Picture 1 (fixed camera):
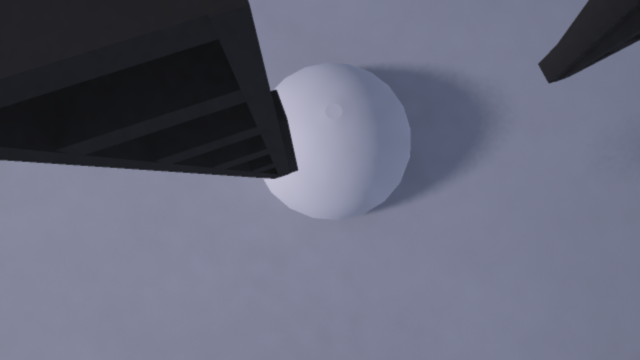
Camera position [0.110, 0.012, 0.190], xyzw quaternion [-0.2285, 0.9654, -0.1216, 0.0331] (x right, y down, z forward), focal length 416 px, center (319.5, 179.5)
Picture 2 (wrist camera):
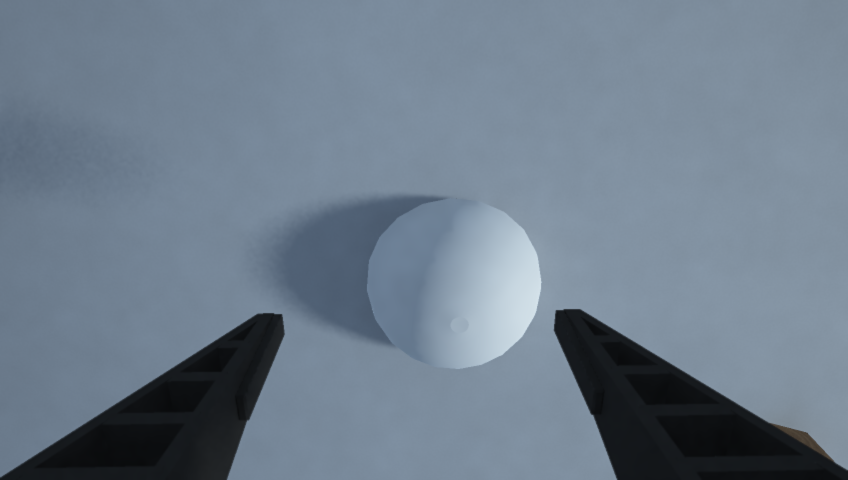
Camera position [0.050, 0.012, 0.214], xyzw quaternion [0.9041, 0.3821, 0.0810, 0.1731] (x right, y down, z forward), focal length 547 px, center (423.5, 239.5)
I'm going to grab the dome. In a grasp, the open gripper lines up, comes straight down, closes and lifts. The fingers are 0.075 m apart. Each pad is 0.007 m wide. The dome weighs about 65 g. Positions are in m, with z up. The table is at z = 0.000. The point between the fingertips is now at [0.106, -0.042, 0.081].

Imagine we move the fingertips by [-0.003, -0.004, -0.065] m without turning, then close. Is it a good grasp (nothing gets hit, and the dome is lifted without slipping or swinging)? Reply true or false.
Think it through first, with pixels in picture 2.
Open fingertips: [308, 238] and [501, 235]
Their height above the table: 0.016 m
Way in: a finger hits the dome at [504, 250].
Answer: false

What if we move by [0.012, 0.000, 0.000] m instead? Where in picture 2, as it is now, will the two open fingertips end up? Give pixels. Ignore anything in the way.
[316, 350] and [580, 346]

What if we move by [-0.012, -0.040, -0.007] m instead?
[172, 366] and [421, 362]

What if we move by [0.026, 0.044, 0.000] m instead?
[466, 283] and [742, 279]

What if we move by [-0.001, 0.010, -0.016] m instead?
[316, 273] and [566, 269]

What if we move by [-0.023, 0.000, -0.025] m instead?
[244, 234] and [487, 231]

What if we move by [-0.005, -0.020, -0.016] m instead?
[242, 325] and [483, 322]
